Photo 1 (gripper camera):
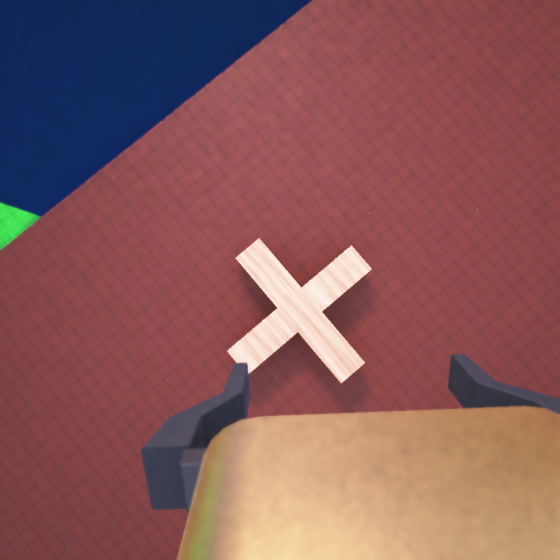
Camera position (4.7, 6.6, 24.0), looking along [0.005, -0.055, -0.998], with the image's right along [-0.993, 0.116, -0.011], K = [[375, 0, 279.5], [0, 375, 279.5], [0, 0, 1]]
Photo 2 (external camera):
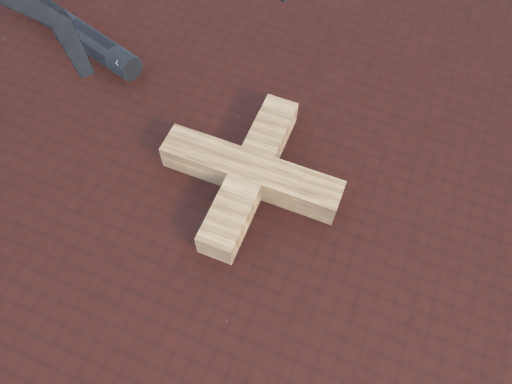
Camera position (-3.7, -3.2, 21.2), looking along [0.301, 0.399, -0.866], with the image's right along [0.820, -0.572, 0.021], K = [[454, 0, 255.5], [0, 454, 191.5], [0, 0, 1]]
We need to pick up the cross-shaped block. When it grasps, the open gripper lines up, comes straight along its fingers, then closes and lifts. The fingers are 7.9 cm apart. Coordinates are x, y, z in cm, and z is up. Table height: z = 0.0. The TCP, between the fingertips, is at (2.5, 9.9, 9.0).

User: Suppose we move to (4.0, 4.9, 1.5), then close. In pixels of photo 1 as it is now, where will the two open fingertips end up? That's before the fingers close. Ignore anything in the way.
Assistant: (228, 273) and (359, 267)

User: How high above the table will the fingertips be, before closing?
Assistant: 1.5 cm

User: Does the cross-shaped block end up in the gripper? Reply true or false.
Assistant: false
